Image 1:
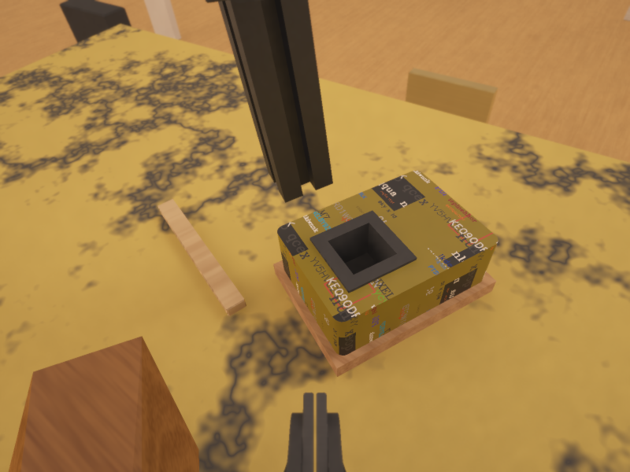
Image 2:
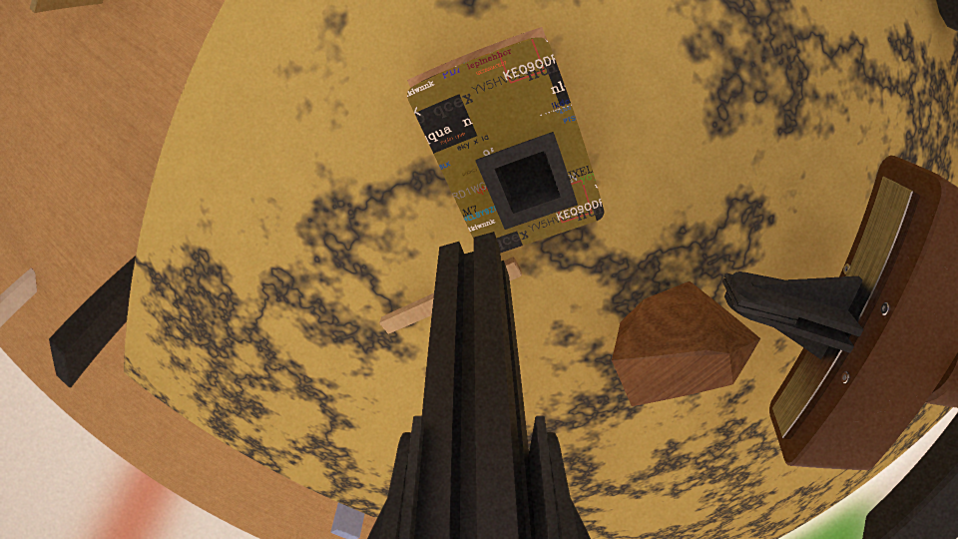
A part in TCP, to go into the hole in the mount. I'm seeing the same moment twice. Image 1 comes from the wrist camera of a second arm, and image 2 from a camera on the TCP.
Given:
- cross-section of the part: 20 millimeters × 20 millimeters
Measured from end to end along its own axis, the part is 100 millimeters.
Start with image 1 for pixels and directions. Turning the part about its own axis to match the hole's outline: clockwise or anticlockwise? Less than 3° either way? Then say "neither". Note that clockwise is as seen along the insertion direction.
anticlockwise
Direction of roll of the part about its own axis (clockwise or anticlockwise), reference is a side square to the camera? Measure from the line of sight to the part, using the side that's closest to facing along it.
anticlockwise
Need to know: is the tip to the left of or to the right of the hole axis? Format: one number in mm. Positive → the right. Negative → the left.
-24
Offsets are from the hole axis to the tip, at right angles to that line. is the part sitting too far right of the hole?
no
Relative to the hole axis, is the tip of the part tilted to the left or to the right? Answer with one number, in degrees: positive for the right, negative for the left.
4
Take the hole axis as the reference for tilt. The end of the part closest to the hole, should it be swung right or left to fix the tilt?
It should be swung left.
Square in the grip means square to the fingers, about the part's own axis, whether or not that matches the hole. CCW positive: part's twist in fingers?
+17°
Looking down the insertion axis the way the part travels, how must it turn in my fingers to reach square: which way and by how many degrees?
Clockwise, 17 degrees
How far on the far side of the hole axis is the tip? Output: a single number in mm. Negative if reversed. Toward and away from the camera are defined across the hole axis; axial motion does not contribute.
18
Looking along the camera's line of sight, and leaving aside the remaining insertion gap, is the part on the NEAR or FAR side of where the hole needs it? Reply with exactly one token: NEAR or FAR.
FAR
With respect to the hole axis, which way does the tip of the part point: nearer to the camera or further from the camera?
further
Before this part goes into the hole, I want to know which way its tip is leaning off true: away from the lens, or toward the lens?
Away from the lens
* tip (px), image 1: (299, 177)
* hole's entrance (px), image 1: (361, 247)
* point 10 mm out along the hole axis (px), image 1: (362, 230)
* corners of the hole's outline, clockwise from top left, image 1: (327, 241), (368, 222), (397, 253), (353, 274)
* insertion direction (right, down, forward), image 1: [0.06, 0.67, 0.74]
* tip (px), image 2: (475, 261)
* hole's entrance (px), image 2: (528, 183)
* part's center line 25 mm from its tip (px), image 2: (475, 308)
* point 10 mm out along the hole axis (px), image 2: (530, 192)
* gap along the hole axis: 24 mm
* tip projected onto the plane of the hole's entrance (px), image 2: (477, 232)
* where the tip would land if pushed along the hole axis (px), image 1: (304, 219)
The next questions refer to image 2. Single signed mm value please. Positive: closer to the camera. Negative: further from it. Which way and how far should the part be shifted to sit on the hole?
20
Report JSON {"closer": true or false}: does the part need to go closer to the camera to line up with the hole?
{"closer": true}
